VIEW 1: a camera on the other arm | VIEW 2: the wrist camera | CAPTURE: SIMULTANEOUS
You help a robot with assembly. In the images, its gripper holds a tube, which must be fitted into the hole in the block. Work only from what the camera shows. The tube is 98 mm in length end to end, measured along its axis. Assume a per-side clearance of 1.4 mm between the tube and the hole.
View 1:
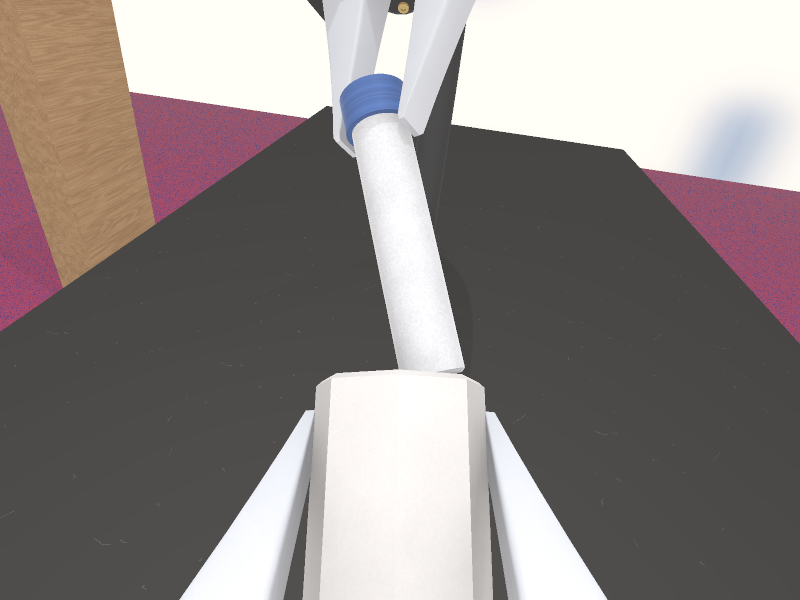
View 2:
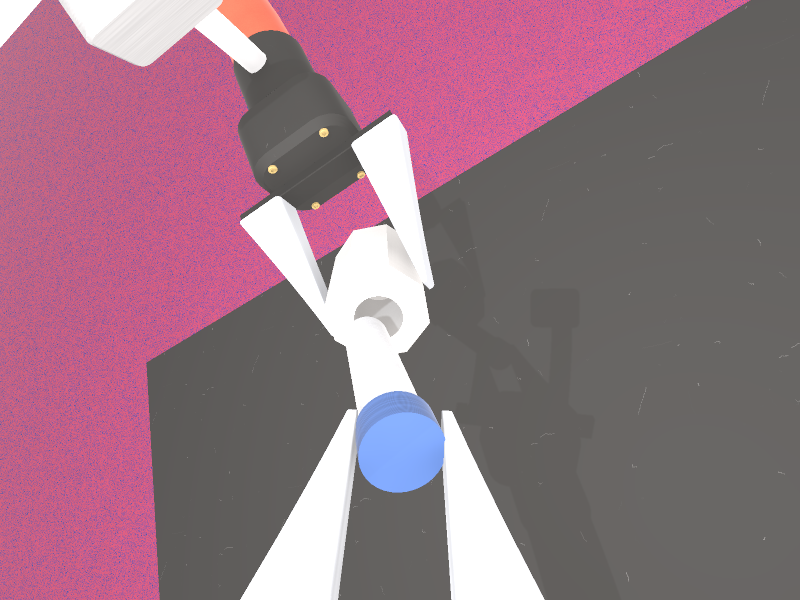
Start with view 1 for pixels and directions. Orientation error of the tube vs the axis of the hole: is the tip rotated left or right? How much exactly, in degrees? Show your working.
Tip at [433, 377]
50 mm back along its center line: [401, 225]
If it were straight, that would be at [432, 228]
The difference has a component of 31.1 px left
At about 3.02 px/mm, that's 31.1 / 3.02 = 10.3 mm
Its tail end leans asin(10.3 / 50) = 12° that way, so its tip points right
So: right, 12°
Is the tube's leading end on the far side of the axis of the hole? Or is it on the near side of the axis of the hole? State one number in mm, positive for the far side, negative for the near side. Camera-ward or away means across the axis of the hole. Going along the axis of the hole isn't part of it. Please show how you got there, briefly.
View 1: tip at [433, 377], hole at [402, 382]
View 2: tip at [366, 336], hole at [378, 318]
Let g be the gap along the axis, d the offset away from view 1's camera, and s the offset to the right in view 1
s ≈ 9.3 mm
In view 1 it looks 1.7 mm out along the axis: 0.99 g - 0.13 d = 1.7
In view 2 it looks 8.4 mm out along the axis: 0.46 g + 0.75 d + 0.48 s = 8.4
Solving: g = 2.2 mm, d = 3.9 mm
So: 3.9
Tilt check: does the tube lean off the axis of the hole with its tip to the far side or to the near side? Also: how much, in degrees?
far side, 5°
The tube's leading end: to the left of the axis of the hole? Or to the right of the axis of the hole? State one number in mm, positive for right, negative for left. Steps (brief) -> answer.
Tip at [433, 377], hole at [402, 382]
Gap along the axis ≈ 2.2 mm
Pushed straight in, it lands at [433, 384]
Its miss has a component of 31.2 px right
Scale that way ≈ 3.34 px/mm
Offset = 31.2 / 3.34 = 9.3 mm
So: 9.3
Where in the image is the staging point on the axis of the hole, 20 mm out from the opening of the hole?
[403, 317]
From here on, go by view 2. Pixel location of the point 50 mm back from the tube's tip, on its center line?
[379, 380]
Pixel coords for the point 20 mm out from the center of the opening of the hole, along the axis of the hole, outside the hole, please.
[378, 340]
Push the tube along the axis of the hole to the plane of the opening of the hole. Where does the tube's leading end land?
[366, 334]
